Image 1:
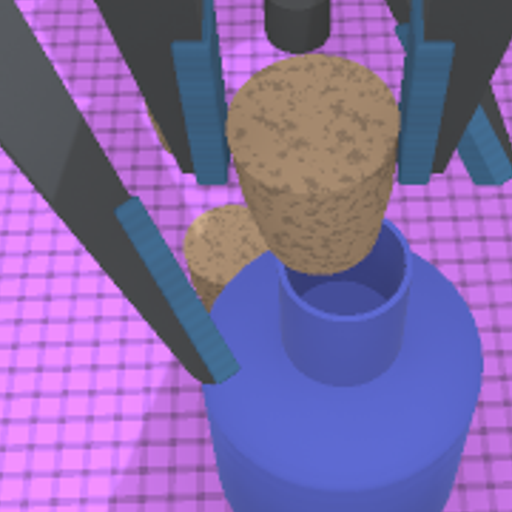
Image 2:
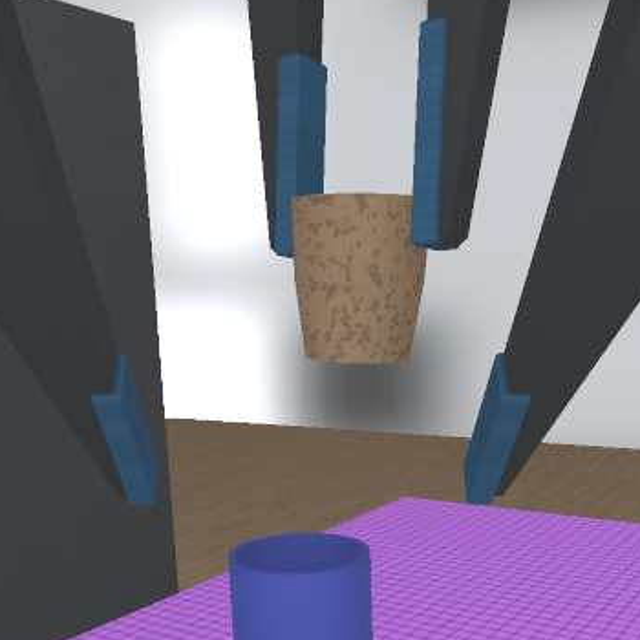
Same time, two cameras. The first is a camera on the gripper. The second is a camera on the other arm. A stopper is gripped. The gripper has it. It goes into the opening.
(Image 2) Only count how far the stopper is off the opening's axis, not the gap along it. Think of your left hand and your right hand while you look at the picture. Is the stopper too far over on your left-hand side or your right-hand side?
It's too far over on the right-hand side.

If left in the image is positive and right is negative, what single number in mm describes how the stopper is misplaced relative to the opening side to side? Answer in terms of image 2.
-14.1 mm

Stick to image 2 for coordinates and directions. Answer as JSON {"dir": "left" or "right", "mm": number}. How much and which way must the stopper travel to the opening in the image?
{"dir": "left", "mm": 14.1}

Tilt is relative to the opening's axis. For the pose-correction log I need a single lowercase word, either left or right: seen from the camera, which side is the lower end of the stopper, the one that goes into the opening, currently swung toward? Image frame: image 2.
left

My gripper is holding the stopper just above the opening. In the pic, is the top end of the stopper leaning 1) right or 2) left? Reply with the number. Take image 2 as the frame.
1

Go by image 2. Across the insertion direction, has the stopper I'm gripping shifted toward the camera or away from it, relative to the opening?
It has shifted away from the camera.

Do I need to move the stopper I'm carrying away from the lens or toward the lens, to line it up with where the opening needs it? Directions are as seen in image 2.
I need to move it toward the lens.
